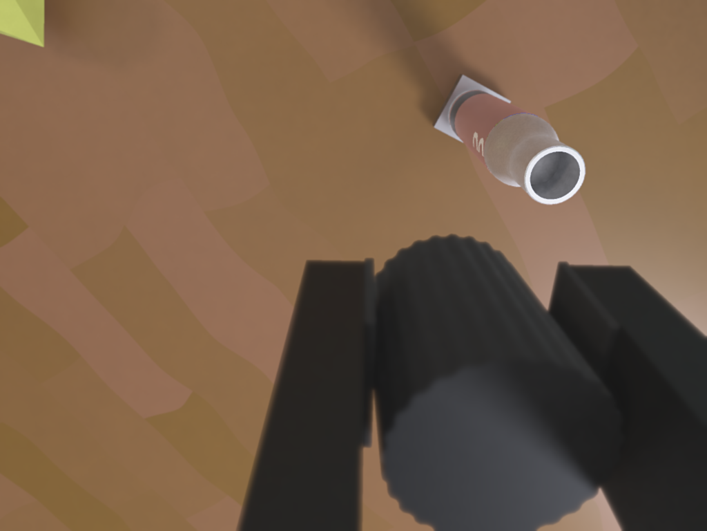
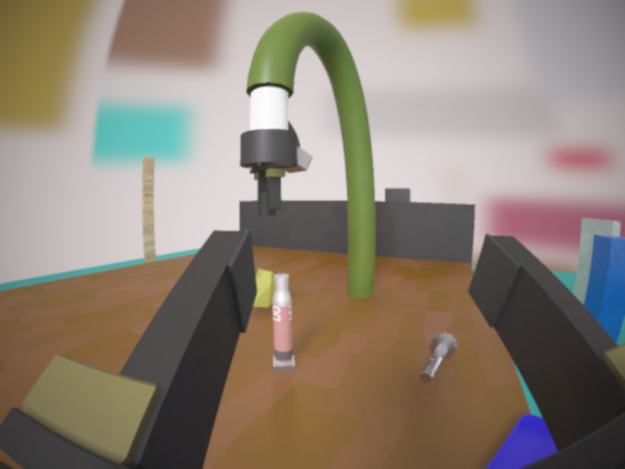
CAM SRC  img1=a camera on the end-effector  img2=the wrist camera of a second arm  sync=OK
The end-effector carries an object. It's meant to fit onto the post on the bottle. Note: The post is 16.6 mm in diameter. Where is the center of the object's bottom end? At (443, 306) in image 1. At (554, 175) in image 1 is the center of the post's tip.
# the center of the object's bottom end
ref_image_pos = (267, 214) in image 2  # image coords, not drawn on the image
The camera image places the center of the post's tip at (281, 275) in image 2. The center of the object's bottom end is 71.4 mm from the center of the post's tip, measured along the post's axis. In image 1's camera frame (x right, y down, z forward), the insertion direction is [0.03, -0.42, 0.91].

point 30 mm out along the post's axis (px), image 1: (602, 210)
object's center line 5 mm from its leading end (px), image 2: (267, 211)
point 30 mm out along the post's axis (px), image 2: (281, 251)
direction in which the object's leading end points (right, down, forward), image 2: [-0.04, 0.99, 0.15]
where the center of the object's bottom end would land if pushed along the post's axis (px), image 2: (267, 268)
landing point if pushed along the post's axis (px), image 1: (407, 179)
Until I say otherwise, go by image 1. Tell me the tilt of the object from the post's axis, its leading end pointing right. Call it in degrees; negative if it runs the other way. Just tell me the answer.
-3
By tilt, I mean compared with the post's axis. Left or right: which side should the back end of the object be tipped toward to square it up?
Left
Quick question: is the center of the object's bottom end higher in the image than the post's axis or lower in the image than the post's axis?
lower
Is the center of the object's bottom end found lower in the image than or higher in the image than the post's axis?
lower
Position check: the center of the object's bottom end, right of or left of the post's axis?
left
